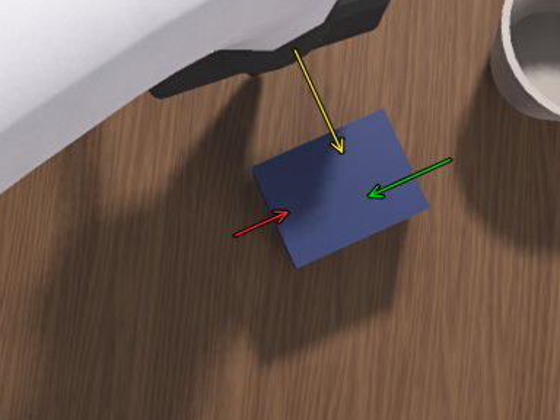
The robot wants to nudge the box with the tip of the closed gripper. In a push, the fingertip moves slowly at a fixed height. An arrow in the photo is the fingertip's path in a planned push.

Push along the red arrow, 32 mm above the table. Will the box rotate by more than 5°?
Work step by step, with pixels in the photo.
The push goes from (234, 235) to (286, 212).
In the photo, it goes mostly right.
The center of mass is at (335, 191).
The push's line passes through the center of mass.
Pushing right, through the center of mass, slides it with almost no turn.
Answer: No
